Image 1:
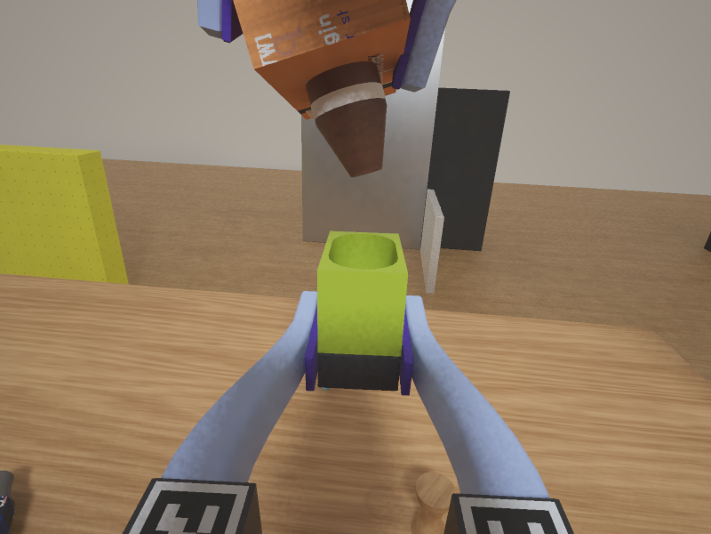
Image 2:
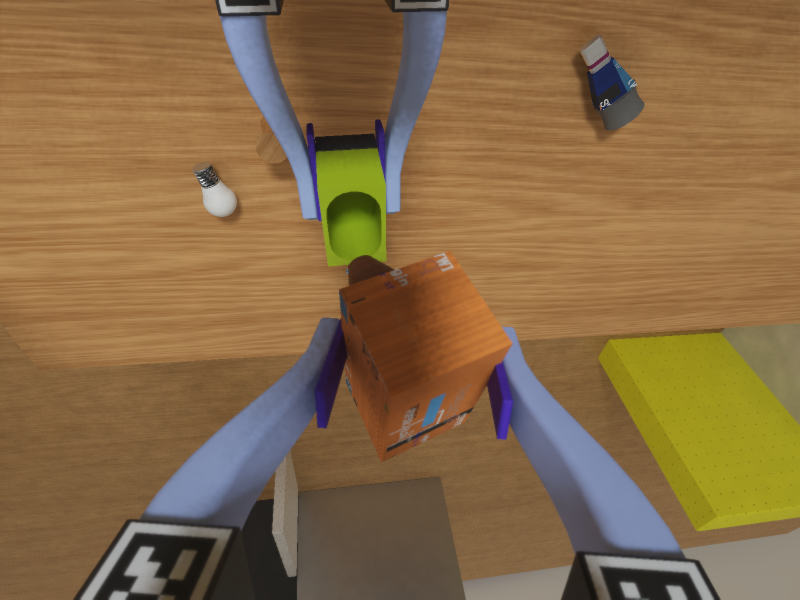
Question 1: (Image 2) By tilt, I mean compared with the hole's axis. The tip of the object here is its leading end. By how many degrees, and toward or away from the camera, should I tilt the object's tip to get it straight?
11.3 degrees, away from the camera.

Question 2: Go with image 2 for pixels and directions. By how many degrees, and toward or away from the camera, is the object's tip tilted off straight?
11.3 degrees, toward the camera.

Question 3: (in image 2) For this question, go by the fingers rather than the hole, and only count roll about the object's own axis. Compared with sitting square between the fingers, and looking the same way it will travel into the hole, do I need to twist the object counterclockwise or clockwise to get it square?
counterclockwise

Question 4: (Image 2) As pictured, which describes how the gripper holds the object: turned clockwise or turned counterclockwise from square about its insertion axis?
It's held turned clockwise from square.

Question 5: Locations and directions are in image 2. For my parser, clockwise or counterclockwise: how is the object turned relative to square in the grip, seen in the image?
clockwise

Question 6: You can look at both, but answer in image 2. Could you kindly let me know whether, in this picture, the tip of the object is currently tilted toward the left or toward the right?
The tip is tilted toward the left.
